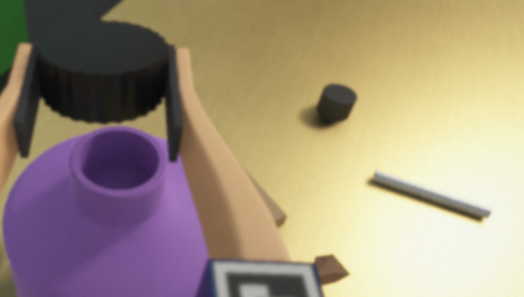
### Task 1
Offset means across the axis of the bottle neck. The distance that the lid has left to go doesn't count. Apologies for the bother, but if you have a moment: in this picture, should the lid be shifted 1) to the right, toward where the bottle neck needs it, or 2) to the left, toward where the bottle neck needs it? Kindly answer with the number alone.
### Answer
1
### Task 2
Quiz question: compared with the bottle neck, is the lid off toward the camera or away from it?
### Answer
Away from it
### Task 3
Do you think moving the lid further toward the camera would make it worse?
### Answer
No
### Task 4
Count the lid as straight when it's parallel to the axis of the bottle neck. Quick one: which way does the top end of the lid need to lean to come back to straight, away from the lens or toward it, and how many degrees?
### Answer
Toward the lens, 9.2°
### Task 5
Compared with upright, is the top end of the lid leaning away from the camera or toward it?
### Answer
away
